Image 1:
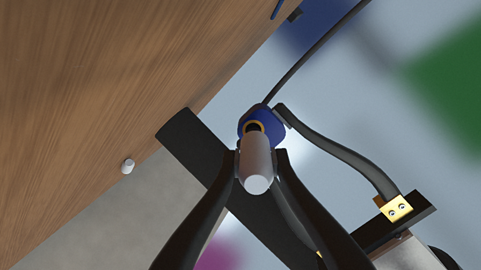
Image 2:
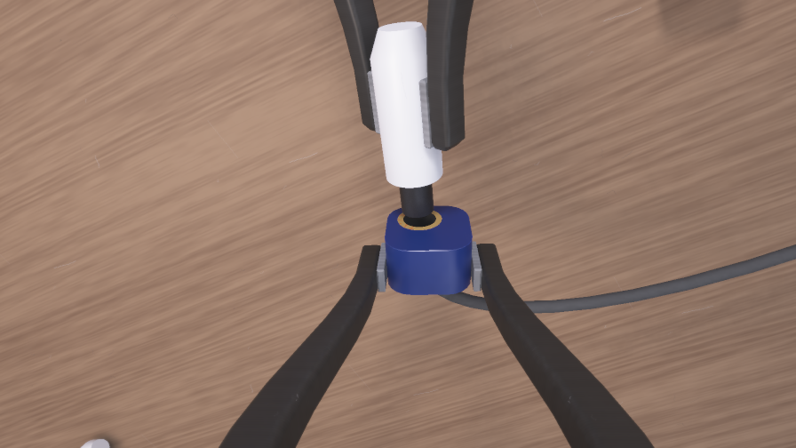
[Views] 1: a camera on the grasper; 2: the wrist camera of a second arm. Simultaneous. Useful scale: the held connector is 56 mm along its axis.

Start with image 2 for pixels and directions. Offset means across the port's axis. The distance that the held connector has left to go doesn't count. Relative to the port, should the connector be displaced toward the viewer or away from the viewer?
Away from the viewer
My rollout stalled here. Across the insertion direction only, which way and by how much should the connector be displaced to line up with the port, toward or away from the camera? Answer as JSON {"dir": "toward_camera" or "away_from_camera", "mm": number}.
{"dir": "away_from_camera", "mm": 1}
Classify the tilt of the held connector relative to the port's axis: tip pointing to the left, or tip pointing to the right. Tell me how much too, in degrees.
3.4° right
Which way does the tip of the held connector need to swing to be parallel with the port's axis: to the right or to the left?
Left
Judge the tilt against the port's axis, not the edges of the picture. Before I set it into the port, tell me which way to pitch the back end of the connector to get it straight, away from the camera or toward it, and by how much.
Away from the camera by 3.5°
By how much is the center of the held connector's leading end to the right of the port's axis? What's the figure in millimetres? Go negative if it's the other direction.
0
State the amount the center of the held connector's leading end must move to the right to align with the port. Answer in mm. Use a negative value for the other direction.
0
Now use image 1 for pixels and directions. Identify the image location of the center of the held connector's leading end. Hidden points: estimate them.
(254, 133)
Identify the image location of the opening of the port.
(253, 130)
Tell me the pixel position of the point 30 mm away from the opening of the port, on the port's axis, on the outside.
(253, 148)
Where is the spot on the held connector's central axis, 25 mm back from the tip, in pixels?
(255, 152)
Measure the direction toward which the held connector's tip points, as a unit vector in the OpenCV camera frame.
[0.03, -0.43, 0.90]
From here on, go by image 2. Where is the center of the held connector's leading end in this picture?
(418, 213)
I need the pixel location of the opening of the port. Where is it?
(419, 218)
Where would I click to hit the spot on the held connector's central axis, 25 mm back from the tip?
(411, 139)
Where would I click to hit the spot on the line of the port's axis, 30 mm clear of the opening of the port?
(417, 129)
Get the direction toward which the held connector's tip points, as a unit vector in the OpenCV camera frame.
[0.11, 0.83, 0.55]
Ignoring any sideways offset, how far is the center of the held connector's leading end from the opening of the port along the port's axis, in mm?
3 mm
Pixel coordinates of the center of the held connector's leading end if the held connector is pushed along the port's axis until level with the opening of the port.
(418, 221)
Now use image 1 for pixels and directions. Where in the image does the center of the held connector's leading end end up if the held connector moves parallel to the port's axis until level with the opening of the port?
(254, 132)
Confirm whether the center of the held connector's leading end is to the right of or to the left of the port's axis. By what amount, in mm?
1 mm right
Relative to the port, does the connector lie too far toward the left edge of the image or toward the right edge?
It lies too far toward the right edge.
